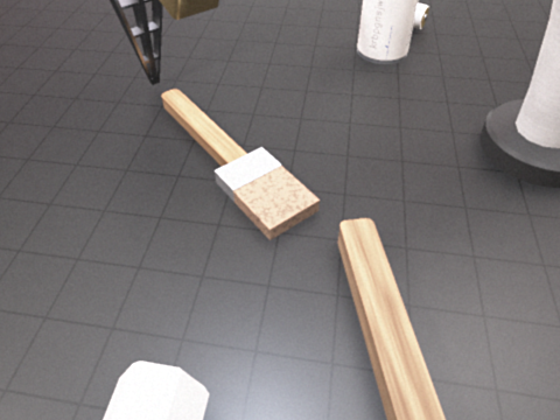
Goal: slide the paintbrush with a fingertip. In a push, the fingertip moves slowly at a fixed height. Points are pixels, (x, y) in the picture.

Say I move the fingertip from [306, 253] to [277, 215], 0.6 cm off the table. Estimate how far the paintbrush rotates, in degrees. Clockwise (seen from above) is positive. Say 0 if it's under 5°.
0
